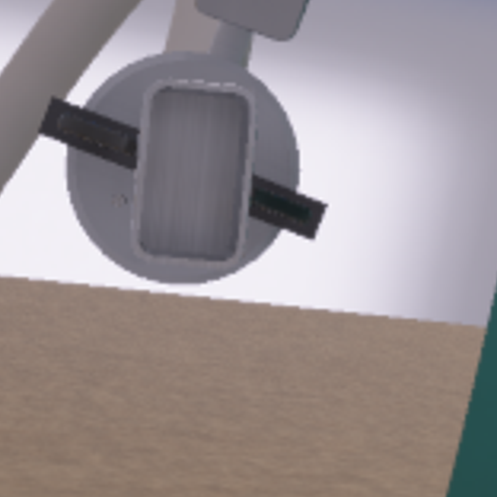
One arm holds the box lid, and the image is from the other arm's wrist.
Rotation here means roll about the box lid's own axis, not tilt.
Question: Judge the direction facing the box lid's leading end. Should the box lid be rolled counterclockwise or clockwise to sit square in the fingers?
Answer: Clockwise
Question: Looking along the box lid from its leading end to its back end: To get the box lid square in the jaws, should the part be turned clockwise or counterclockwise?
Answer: Clockwise
